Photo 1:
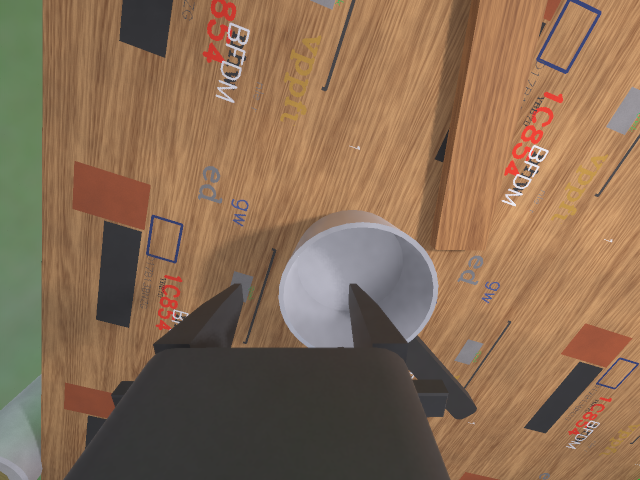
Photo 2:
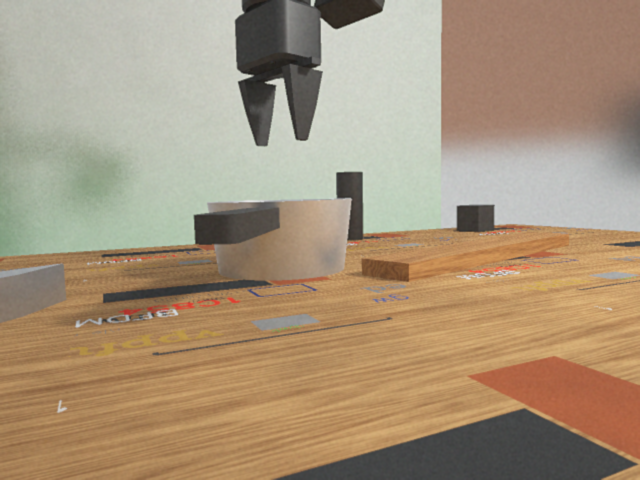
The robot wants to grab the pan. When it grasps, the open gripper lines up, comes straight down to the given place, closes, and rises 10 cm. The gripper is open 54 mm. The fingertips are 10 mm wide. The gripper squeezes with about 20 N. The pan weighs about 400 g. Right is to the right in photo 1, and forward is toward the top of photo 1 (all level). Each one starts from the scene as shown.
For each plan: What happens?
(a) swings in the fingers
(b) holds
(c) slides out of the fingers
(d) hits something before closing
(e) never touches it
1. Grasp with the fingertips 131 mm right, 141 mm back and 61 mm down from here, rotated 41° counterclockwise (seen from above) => a
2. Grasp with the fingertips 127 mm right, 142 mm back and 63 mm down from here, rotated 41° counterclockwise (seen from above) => a
